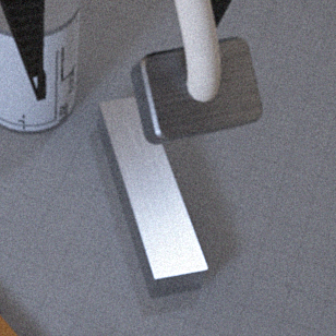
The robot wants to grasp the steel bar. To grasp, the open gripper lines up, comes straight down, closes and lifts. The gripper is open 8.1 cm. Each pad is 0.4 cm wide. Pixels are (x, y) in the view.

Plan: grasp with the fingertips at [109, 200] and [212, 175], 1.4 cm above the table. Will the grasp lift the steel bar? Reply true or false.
true
